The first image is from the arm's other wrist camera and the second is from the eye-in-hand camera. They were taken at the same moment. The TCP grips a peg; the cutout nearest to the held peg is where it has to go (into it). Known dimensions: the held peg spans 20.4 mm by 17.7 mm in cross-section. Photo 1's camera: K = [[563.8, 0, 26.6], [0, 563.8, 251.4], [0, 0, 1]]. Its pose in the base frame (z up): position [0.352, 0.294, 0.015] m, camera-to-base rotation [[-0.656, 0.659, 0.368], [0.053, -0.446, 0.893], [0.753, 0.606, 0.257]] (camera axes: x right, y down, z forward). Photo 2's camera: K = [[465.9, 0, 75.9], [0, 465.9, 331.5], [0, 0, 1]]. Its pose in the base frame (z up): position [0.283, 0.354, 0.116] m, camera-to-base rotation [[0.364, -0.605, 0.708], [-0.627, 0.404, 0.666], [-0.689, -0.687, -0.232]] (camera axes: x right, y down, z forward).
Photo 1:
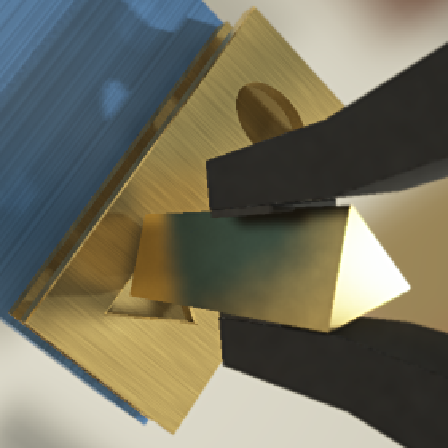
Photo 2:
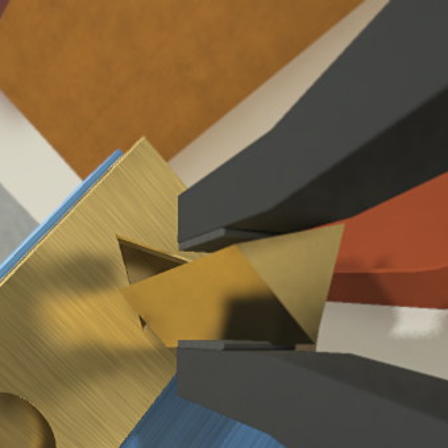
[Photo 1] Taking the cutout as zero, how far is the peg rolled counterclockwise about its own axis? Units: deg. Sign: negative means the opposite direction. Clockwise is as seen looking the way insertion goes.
25
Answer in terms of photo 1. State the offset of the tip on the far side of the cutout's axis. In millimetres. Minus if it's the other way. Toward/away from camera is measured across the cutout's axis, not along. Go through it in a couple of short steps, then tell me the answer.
Photo 1: tip at (156, 259), cutout at (156, 289)
Photo 2: tip at (157, 304), cutout at (153, 276)
Let g be the gap along the axis, d the offset away from photo 1's camera, and s the offset downward in photo 1
s ≈ -7.5 mm
In photo 1 it looks -1.4 mm out along the axis: 0.51 g + 0.86 d + 0.04 s = -1.4
In photo 2 it looks -1.0 mm out along the axis: 0.52 g - 0.73 d + 0.44 s = -1.0
Solving: g = 1.4 mm, d = -2.1 mm
Answer: -2.1
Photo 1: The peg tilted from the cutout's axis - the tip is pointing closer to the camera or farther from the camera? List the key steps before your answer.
Tip at (156, 259)
50 mm back along its center line: (338, 273)
If it were straight, that would be at (311, 276)
The difference has a component of 27.8 px farther from the camera
At about 4.79 px/mm, that's 27.8 / 4.79 = 5.8 mm
Its rear end leans asin(5.8 / 50) = 7° that way, so its tip points closer to the camera
Answer: Closer
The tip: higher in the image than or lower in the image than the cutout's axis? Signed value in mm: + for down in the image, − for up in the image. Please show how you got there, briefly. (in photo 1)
Tip at (156, 259), cutout at (156, 289)
Gap along the axis ≈ 1.4 mm
Pushed straight in, it lands at (153, 259)
Its miss has a component of 29.7 px up in the image
Scale that way ≈ 3.96 px/mm
Offset = 29.7 / 3.96 = 7.5 mm
Answer: -7.5
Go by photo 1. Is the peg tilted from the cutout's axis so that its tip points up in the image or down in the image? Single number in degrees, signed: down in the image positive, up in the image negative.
1
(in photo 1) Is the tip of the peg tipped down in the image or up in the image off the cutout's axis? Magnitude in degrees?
Down, 1°
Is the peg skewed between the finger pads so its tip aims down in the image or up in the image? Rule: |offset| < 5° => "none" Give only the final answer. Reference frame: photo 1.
none
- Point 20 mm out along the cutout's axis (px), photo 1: (203, 299)
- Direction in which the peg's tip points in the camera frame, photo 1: [-0.40, -0.03, 0.91]
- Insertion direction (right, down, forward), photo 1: [-0.29, -0.04, 0.96]
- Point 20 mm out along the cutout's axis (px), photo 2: (197, 263)
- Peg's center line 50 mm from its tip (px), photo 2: (280, 275)
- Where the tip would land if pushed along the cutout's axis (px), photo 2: (154, 304)
